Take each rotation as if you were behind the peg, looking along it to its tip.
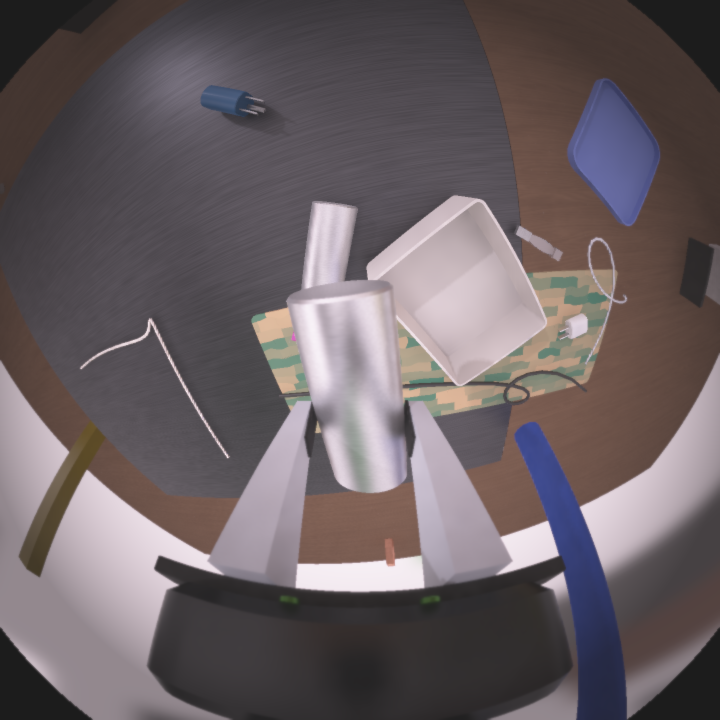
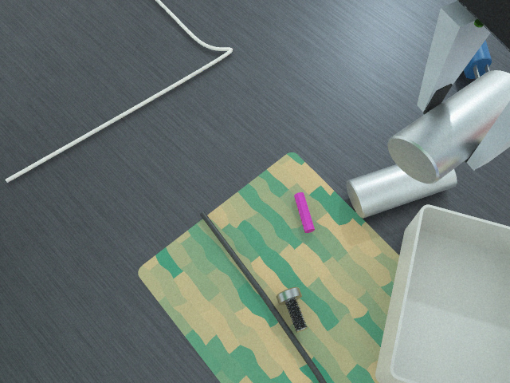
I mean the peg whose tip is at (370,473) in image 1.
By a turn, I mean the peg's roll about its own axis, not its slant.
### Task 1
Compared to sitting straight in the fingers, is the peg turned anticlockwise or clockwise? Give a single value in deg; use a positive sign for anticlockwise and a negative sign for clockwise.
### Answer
-11.4
